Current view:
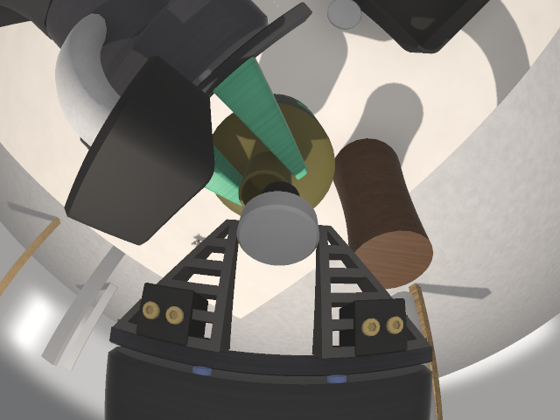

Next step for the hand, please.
Swing the gripped stopper's back end 5.1° toward the camera, pivoting on its leading end. Move the gripped stopper 6.5 mm left. Then push it straight in.
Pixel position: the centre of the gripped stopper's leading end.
(280, 198)
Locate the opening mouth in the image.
(265, 195)
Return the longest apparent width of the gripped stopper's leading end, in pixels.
39 px
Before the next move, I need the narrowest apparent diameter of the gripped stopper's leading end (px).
32 px
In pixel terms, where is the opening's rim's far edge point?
(263, 215)
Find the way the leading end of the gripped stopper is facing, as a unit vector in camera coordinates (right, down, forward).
[0.04, -0.60, 0.80]
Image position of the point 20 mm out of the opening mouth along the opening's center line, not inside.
(260, 222)
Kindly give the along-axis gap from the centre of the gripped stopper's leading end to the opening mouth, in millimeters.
1.6 mm
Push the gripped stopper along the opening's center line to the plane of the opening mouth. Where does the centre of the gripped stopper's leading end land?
(280, 196)
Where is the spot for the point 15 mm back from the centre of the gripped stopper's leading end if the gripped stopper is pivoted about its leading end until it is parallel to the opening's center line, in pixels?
(279, 217)
